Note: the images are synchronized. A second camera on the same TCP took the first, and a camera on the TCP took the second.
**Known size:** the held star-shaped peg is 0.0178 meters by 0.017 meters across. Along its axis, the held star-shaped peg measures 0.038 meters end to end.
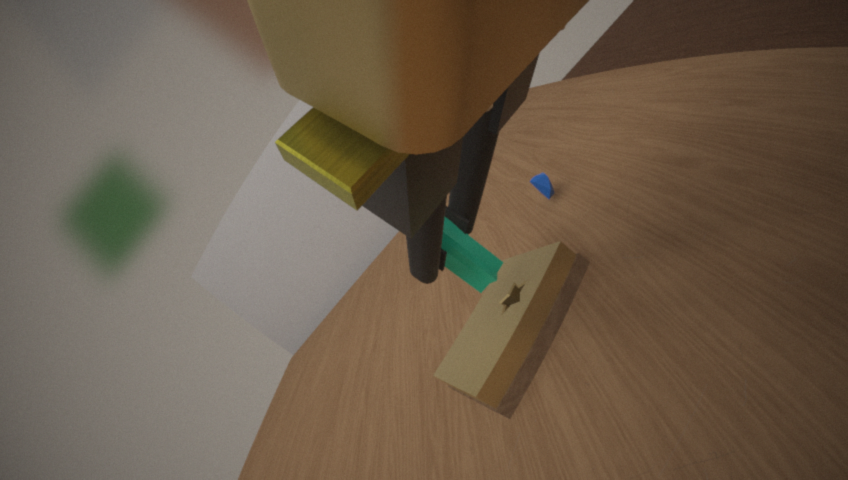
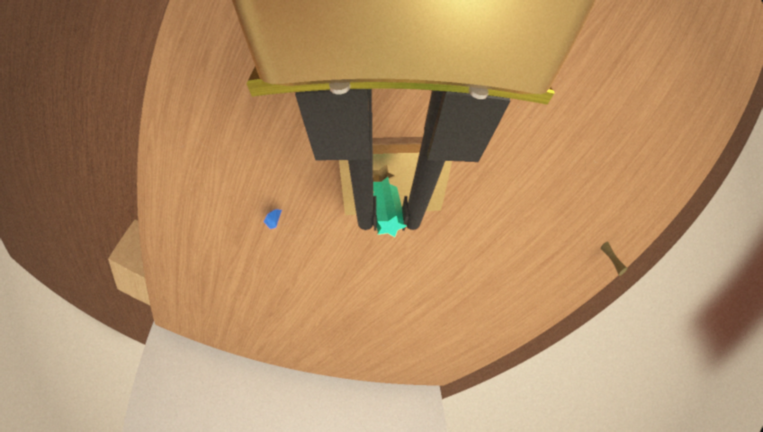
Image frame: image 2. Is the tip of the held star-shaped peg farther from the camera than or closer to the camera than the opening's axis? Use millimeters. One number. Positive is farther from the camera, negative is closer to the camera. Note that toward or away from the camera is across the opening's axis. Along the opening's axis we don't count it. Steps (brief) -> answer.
Image 2: tip at (383, 187), opening at (381, 176)
Image 1: tip at (490, 276), opening at (512, 296)
Let g be the gap along the axis, d the offset away from image 2's camera, and s the offset to the right in image 2
s ≈ 0.3 mm
In image 2 it looks 7.5 mm out along the axis: 0.63 g + 0.78 d = 7.5
In image 1 it looks 13.7 mm out along the axis: 0.92 g + 0.34 d - 0.17 s = 13.7
Solving: g = 16.2 mm, d = -3.5 mm
Answer: -3.5

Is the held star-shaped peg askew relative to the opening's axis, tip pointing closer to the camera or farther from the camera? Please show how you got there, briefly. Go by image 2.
If it were straight, the held star-shaped peg would be seen about 41° from end-on
It's seen about 38° from end-on
Its rear end leans 41 - 38 = 3° closer to the camera, so its tip points farther from the camera
Answer: Farther

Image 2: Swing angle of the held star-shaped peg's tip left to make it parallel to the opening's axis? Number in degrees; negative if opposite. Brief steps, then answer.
Tip at (383, 187)
30 mm back along its center line: (389, 218)
If it were straight, that would be at (388, 220)
The difference has a component of 1.3 px right
At about 1.67 px/mm, that's 1.3 / 1.67 = 0.8 mm
Its rear end leans asin(0.8 / 30) = 2° that way, so its tip points left
Answer: -2
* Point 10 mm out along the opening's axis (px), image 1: (496, 285)
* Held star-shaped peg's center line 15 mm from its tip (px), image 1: (466, 258)
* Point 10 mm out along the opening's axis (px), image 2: (382, 185)
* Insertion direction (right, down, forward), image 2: [-0.07, -0.73, 0.68]
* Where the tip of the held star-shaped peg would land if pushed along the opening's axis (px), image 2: (381, 172)
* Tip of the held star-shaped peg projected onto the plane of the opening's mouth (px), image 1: (515, 295)
